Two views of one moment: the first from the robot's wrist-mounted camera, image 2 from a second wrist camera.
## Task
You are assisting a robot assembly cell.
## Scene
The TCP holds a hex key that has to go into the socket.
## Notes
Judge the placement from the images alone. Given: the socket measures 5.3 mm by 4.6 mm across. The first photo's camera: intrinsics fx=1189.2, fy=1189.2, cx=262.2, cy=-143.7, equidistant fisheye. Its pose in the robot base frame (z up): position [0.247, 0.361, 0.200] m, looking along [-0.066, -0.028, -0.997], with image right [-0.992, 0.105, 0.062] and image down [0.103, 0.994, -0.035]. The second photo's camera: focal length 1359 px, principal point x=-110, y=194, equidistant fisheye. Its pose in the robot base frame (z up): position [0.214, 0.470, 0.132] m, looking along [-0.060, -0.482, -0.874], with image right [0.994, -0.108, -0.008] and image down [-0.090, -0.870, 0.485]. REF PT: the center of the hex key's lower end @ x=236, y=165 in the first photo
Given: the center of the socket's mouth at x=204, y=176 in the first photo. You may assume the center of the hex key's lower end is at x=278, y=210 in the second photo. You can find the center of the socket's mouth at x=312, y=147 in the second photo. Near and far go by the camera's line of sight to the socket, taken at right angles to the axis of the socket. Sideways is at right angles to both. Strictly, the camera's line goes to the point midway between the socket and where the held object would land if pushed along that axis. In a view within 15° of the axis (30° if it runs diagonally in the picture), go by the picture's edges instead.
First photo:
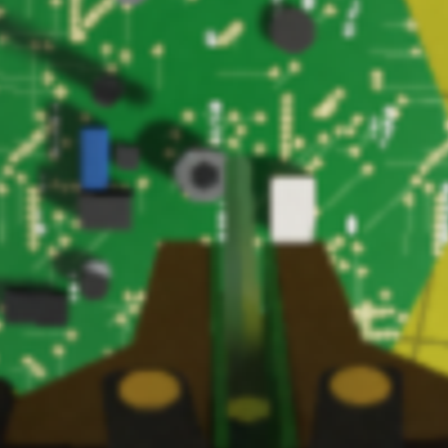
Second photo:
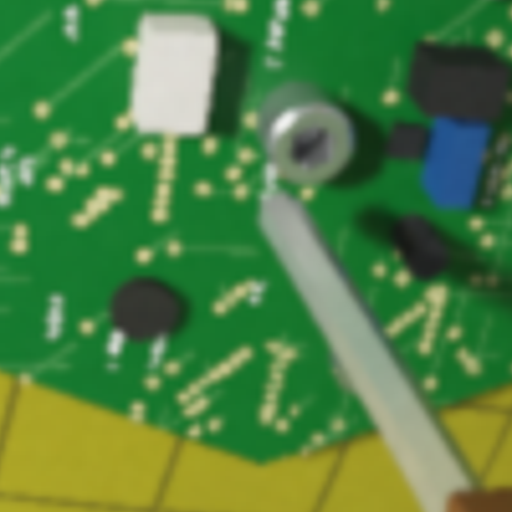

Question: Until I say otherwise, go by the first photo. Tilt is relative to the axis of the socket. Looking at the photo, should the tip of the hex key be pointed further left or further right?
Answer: It should be pointed further left.

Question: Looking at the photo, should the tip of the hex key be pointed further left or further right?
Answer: It should be pointed further left.

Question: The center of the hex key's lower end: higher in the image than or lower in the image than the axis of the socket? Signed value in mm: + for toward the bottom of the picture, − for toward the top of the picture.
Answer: -3.2

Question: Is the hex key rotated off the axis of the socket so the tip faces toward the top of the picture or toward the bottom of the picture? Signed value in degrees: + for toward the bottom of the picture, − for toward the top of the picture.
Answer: -4

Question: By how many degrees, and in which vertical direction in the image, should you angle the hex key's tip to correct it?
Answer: 4° down

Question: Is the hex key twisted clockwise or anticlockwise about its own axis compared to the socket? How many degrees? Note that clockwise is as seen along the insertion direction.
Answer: Can't tell exactly from this view: probably between 21 deg clockwise and 9 deg anticlockwise. I'd look again from closer, or from another side.

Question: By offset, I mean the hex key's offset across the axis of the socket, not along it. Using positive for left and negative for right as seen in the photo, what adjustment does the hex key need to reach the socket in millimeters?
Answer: +4.9 mm
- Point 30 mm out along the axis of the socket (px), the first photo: x=207, y=227
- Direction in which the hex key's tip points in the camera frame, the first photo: [-0.03, -0.04, 1.00]
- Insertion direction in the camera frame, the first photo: [-0.06, 0.03, 1.00]
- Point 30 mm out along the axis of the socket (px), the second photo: x=404, y=315
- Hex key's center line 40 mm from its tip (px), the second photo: x=425, y=449
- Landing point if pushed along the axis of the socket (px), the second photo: x=262, y=176
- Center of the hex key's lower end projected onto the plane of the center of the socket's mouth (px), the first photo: x=235, y=156

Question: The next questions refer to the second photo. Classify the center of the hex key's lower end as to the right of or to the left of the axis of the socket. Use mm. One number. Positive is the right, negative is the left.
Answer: -5.8

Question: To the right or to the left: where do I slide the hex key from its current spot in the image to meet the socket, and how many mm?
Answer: To the right, 5.8 mm
